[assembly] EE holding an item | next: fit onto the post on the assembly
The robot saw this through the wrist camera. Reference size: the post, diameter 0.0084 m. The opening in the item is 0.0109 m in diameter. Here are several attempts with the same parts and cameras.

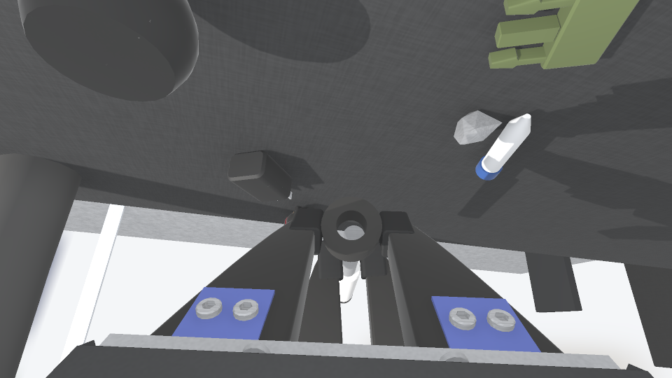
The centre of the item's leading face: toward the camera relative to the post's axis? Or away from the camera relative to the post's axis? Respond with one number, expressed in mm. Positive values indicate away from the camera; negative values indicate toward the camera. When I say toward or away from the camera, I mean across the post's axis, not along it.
-0.7

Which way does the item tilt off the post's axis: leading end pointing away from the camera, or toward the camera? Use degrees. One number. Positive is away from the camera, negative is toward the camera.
2

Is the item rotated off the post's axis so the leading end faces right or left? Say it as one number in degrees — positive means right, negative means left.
1

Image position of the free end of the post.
(354, 235)

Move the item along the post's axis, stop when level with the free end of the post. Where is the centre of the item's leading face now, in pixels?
(350, 236)

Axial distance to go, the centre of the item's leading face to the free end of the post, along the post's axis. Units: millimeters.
3.4 mm

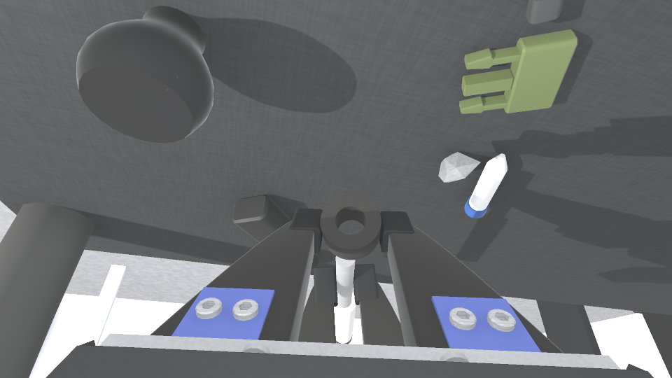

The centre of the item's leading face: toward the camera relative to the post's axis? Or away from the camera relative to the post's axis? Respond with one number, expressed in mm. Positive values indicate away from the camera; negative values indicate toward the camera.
0.7

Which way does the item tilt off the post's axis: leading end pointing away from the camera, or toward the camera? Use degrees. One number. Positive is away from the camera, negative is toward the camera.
5

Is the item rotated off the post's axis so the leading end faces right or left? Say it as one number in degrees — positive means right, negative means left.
3

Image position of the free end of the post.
(345, 257)

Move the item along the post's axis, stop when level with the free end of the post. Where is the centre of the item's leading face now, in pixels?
(350, 256)

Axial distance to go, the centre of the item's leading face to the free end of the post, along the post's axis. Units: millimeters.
21.3 mm

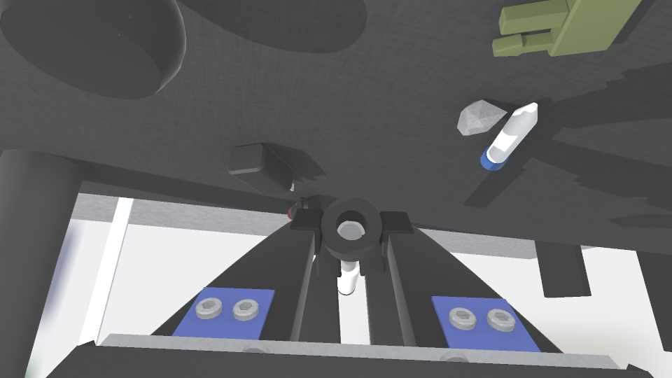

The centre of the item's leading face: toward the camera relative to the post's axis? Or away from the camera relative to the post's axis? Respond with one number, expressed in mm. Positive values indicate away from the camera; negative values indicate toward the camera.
0.0

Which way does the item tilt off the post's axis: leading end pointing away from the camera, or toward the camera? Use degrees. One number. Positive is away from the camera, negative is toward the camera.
0

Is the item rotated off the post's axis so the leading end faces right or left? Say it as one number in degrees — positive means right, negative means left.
0

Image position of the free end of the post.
(350, 234)

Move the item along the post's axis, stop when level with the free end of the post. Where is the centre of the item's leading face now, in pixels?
(350, 234)

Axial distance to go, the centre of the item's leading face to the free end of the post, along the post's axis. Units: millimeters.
0.1 mm

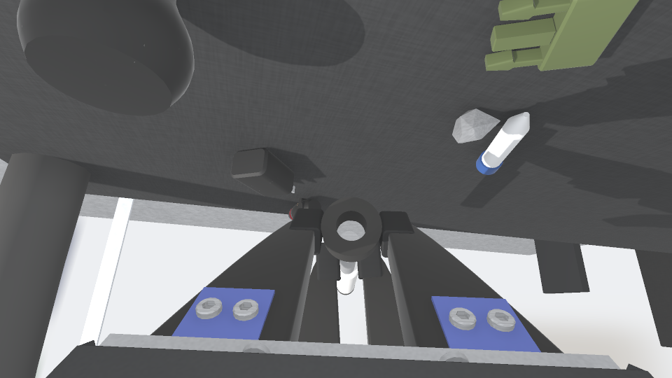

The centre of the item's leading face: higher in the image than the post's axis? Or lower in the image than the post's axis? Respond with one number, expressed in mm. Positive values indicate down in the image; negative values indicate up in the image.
-0.6

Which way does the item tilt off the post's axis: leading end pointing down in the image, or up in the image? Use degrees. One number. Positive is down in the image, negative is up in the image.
0

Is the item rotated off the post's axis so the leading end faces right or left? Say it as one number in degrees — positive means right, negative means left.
0

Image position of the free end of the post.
(349, 241)

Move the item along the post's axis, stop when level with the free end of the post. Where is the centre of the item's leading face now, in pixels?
(350, 239)

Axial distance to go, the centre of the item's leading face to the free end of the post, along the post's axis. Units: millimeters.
Hard to tell from nearly end-on: probably 0 to 13 mm. A side view would settle it.

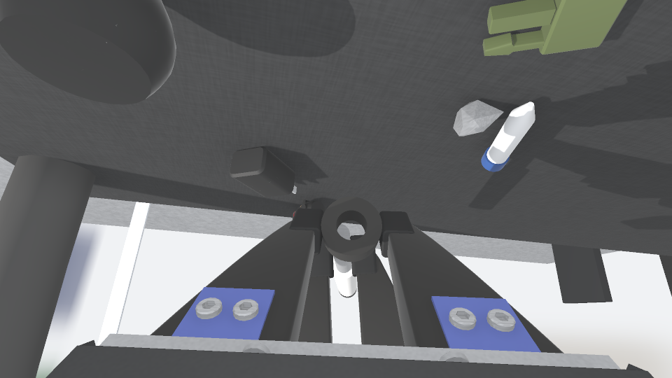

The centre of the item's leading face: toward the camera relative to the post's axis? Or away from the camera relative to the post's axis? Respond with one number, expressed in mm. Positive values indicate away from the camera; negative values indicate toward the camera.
-0.7

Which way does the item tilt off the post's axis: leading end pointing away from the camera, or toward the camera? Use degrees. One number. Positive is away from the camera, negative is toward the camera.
1

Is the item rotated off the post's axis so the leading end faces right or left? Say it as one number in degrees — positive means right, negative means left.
-2

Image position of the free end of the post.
(338, 234)

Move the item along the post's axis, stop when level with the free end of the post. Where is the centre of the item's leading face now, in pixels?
(350, 234)

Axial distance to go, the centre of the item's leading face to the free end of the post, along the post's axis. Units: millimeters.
1.0 mm

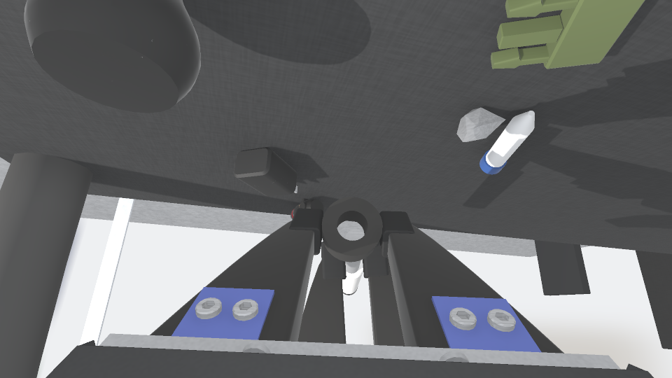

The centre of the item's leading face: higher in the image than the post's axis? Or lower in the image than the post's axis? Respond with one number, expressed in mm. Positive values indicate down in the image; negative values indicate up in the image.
-0.1

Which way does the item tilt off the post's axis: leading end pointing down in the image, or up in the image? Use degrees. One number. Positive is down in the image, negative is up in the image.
0

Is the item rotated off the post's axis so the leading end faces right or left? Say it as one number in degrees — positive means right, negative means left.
-3

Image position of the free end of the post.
(355, 239)

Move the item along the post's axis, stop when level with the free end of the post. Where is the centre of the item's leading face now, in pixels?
(349, 239)

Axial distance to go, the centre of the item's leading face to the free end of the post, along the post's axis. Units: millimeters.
Hard to tell from nearly end-on: probably 0 to 12 mm. A side view would settle it.

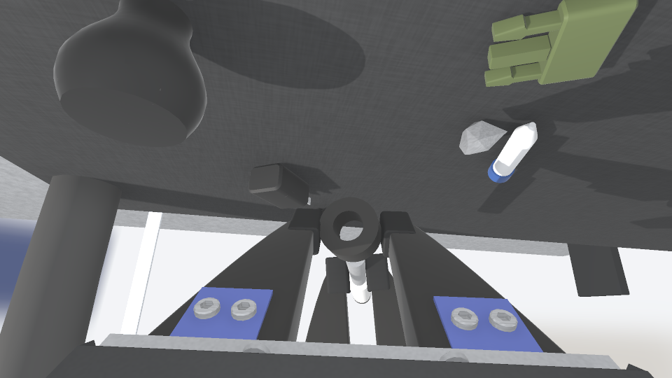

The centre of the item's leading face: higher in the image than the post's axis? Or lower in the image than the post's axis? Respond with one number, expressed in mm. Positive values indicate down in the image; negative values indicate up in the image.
-4.8

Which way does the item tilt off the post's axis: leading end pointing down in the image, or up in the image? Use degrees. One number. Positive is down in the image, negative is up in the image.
0

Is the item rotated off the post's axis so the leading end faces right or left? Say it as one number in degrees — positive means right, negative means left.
8

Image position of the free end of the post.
(354, 257)

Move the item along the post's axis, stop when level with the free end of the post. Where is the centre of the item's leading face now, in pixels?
(355, 245)

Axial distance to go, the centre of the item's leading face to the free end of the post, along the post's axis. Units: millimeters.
Hard to tell from nearly end-on: probably 7 to 23 mm. A side view would settle it.

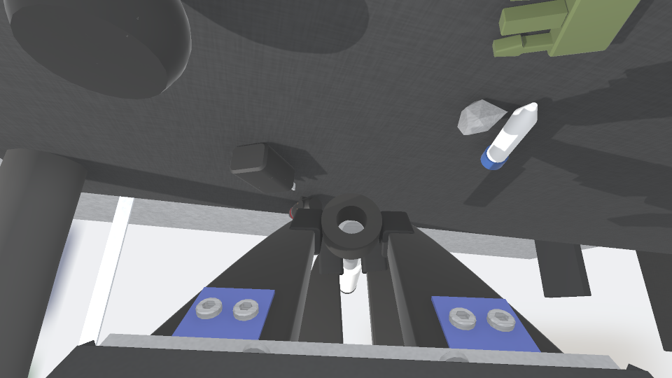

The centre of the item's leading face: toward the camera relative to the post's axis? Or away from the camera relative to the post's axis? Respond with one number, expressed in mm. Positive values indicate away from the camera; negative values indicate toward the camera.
-1.2

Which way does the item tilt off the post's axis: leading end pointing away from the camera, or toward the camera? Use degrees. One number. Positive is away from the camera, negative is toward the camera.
-8

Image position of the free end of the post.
(353, 231)

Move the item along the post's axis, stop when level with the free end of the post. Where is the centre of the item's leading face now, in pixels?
(350, 234)

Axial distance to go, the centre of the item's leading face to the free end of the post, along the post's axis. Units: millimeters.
2.4 mm
